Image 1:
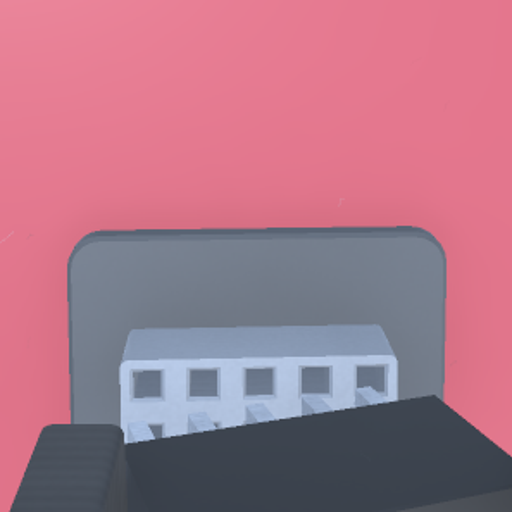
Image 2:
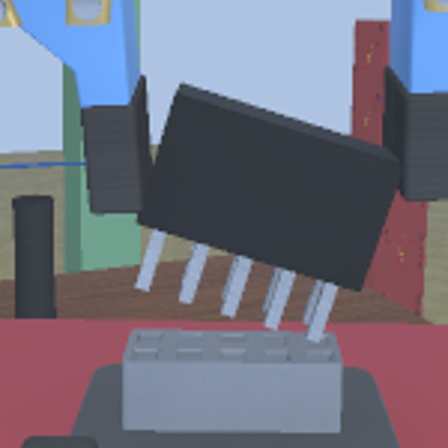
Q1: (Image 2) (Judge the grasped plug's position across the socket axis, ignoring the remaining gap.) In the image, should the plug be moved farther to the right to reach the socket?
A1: Yes
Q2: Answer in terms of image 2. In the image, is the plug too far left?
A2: Yes
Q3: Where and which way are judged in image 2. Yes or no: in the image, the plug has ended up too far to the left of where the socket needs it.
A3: Yes
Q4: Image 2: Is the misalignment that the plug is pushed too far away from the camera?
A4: No
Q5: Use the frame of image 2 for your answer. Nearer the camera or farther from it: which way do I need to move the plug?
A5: Farther from it.
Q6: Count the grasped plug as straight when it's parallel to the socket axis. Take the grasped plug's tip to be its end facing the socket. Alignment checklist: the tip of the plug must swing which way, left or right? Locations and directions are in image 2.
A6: right
